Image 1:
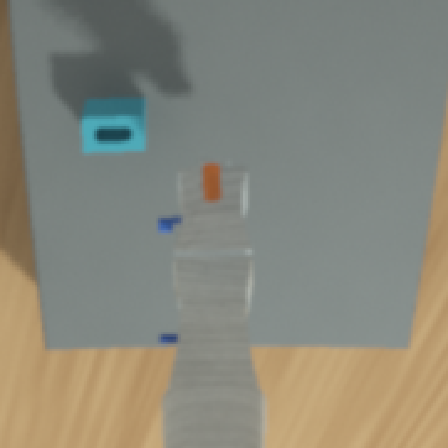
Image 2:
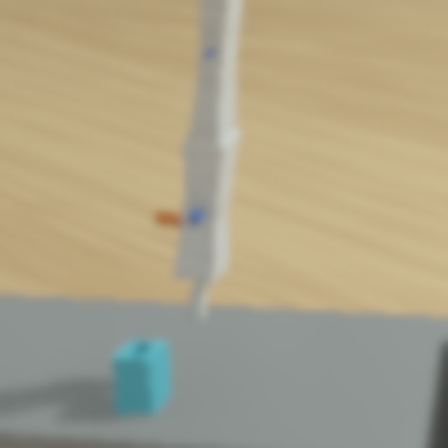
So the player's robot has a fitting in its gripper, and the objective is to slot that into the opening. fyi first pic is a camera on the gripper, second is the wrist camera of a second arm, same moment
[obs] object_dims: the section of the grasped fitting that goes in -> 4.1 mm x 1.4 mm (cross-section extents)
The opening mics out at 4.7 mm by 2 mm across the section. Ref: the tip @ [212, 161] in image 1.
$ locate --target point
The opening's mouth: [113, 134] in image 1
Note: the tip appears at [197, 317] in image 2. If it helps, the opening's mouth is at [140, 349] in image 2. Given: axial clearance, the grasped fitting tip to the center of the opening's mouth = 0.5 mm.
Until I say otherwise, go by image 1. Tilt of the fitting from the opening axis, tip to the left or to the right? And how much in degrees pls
Right, 1°
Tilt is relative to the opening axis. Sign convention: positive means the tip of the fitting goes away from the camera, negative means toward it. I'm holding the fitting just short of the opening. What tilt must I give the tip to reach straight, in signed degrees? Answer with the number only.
7
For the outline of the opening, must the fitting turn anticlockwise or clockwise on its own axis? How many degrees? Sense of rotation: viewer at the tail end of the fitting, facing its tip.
Clockwise, 2°
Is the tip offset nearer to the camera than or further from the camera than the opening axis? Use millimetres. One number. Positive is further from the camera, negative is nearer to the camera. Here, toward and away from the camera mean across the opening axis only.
+2.8
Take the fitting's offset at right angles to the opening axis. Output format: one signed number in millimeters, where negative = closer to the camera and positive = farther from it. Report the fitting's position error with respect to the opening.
2.8
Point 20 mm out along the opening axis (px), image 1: [101, 205]
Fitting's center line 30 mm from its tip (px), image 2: [215, 78]
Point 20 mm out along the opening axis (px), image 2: [133, 185]
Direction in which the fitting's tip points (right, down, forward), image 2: [-0.03, 0.92, 0.39]
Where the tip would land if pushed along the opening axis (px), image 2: [197, 321]
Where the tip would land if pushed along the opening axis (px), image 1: [212, 159]
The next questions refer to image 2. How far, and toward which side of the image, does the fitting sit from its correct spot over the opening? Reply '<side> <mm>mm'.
right 7.0mm
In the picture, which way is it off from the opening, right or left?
right
